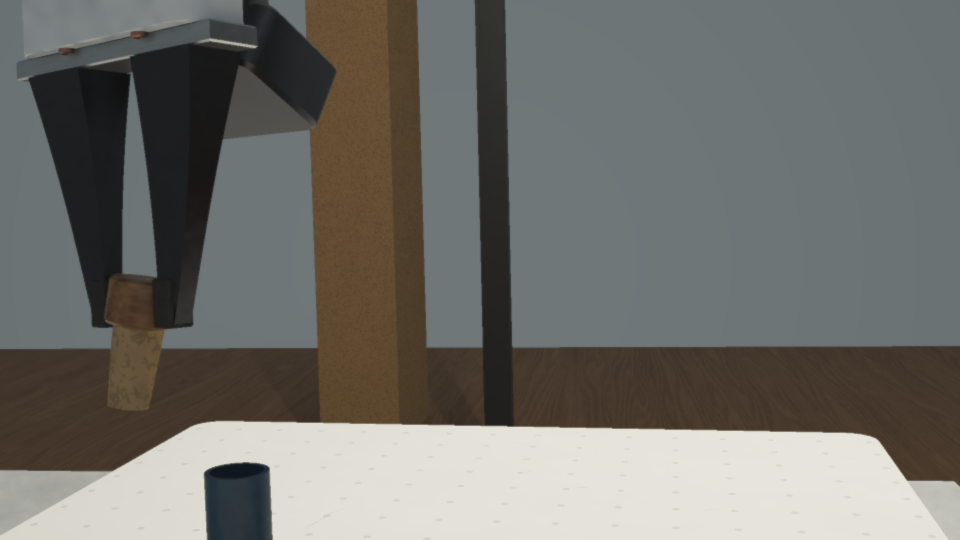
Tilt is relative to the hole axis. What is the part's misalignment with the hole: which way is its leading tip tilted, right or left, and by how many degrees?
Left, 10 degrees
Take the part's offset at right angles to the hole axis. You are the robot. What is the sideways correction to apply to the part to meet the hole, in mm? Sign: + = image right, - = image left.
+29 mm
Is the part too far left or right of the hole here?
left
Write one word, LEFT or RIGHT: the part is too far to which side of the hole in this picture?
LEFT
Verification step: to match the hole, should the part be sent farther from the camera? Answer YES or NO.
NO
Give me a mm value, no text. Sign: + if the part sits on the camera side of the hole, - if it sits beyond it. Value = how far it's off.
-32
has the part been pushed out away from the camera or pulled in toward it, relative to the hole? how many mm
pushed out away from the camera, 32 mm
